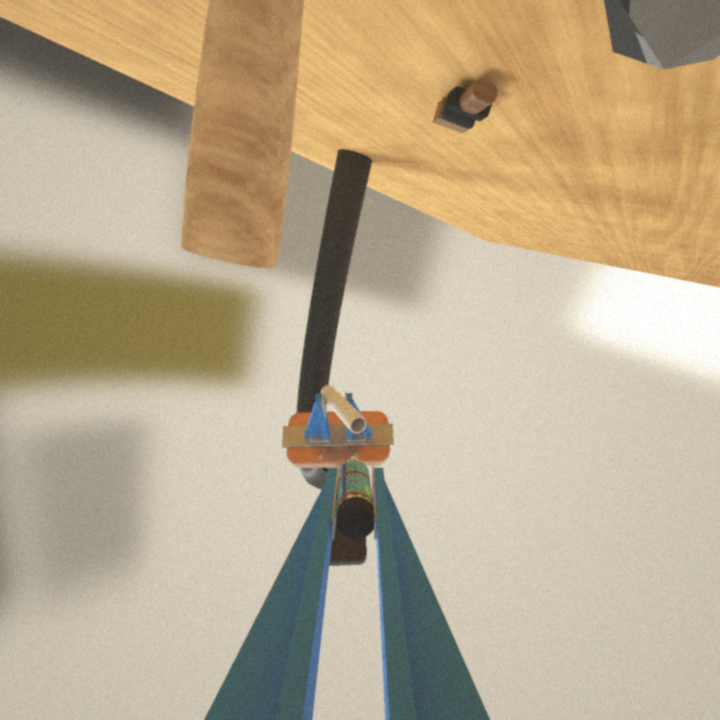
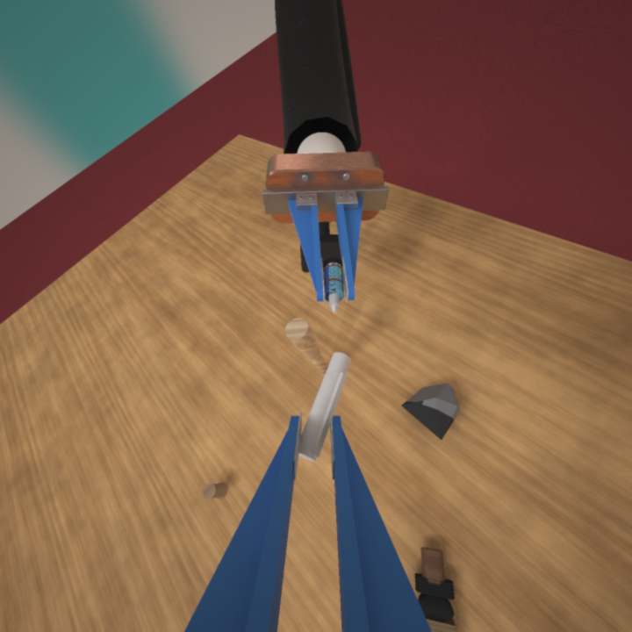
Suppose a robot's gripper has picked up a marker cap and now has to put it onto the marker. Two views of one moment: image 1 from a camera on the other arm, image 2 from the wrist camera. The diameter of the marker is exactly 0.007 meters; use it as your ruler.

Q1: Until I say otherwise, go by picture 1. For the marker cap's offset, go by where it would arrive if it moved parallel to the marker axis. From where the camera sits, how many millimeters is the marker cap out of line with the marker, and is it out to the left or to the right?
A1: 3.8 mm, to the right
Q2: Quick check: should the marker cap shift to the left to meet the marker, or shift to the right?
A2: It should shift to the left.
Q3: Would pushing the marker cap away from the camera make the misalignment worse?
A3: No
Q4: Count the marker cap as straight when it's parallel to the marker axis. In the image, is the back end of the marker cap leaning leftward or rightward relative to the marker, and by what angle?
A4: Leftward, 20°
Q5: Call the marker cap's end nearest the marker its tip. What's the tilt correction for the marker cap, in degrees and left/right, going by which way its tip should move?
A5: 20° left
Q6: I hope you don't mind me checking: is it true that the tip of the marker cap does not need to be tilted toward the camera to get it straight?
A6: No
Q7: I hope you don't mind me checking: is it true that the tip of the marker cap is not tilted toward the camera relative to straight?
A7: Yes
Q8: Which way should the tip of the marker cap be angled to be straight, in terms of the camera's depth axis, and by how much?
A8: Toward the camera, 2°
